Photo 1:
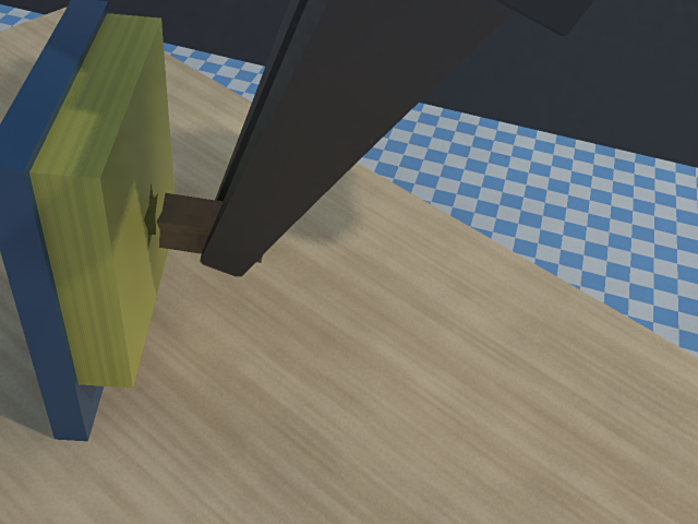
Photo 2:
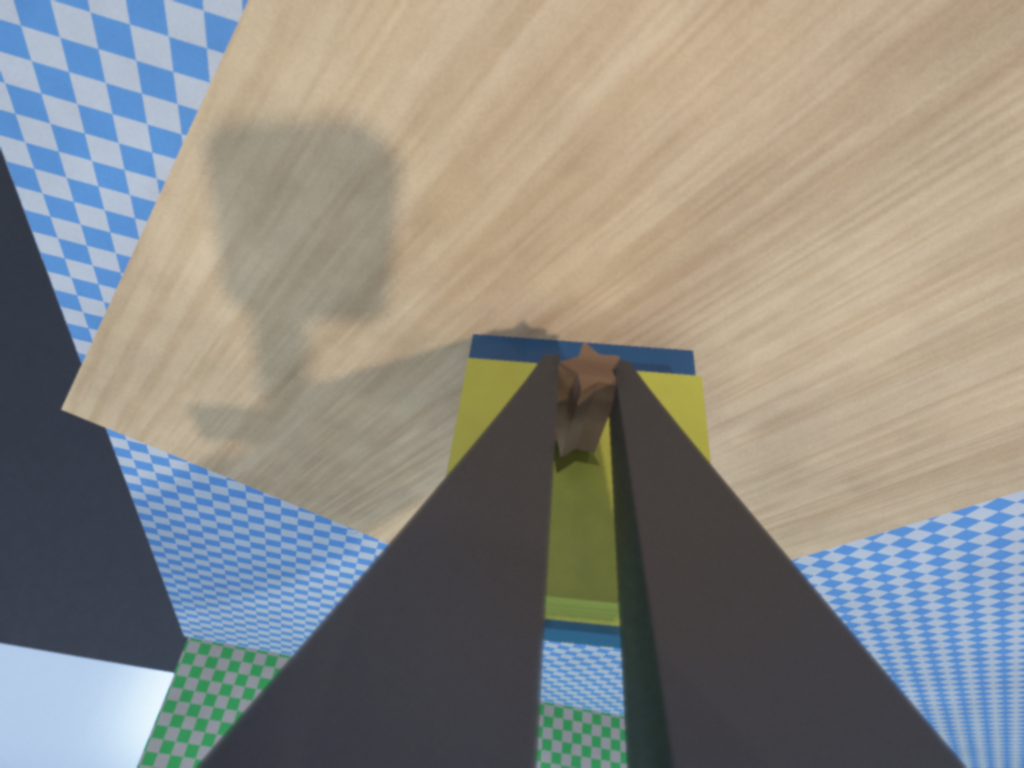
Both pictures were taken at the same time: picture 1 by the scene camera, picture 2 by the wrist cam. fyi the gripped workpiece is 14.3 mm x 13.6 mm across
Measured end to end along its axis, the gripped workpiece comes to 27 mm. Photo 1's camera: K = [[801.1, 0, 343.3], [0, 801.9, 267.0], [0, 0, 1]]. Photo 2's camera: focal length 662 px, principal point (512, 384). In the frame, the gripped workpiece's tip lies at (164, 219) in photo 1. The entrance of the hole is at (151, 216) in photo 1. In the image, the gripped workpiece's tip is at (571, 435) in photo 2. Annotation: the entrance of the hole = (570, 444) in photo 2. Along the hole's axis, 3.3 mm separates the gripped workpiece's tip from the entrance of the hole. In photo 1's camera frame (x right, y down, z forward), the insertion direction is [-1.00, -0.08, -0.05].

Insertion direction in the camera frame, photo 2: [0.00, 0.63, 0.78]

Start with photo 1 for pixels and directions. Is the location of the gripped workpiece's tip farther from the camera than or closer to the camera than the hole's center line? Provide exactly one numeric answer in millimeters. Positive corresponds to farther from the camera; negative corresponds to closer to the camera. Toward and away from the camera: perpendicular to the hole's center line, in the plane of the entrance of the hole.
+0.4
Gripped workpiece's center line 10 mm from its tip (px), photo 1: (202, 225)
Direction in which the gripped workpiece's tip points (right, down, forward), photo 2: [-0.11, 0.62, 0.78]
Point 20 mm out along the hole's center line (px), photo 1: (228, 222)
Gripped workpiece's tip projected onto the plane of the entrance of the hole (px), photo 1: (151, 218)
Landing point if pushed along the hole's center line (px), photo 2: (570, 442)
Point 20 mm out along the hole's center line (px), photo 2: (576, 396)

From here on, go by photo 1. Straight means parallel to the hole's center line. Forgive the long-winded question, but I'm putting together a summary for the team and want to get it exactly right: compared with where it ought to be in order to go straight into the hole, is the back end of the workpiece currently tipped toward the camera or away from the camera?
Toward

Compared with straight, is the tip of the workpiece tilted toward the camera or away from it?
The tip is tilted 5° away from the camera.

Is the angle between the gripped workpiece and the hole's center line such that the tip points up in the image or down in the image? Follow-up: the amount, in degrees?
4° up

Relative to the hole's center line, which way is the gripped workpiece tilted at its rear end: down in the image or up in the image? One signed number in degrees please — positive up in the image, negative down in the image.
-4
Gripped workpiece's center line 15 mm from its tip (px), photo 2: (582, 399)
